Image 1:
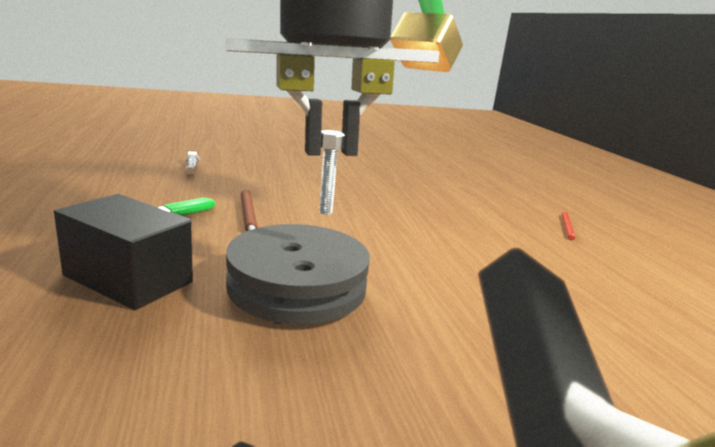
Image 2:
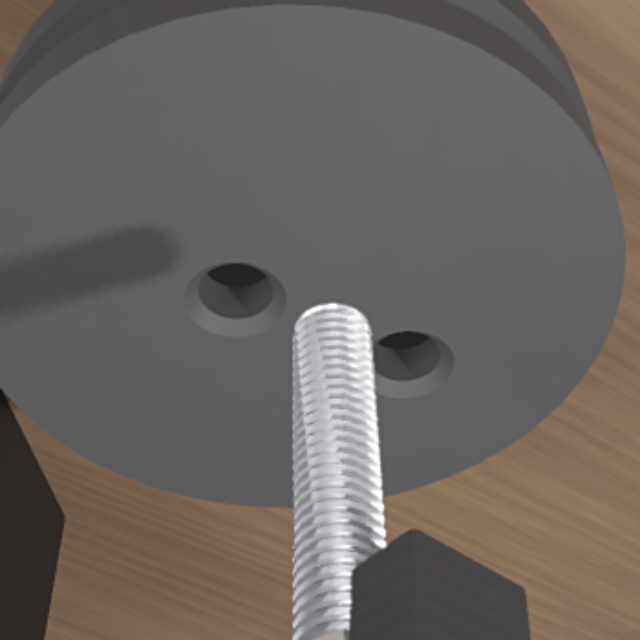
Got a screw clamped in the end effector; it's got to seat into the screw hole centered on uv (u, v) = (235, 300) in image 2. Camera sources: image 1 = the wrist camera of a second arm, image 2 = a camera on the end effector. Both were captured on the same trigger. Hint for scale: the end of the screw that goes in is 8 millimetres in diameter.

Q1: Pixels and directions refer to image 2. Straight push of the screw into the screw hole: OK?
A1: Not yet. Shift the screw 10.7 mm left and 15.6 mm away from the camera. Then slide it straight in.
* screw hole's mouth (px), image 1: (291, 246)
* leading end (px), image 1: (325, 212)
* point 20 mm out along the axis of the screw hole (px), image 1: (293, 214)
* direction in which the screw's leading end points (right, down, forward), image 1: [-0.10, 0.93, 0.35]
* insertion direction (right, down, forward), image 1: [-0.10, 0.93, 0.37]
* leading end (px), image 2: (332, 330)
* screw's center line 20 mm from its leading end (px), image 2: (337, 486)
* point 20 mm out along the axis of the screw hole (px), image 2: (230, 423)
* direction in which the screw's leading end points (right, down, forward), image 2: [-0.03, -0.64, 0.77]
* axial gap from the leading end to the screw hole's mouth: 21.3 mm
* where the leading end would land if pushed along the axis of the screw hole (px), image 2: (326, 200)
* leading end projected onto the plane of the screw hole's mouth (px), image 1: (322, 245)
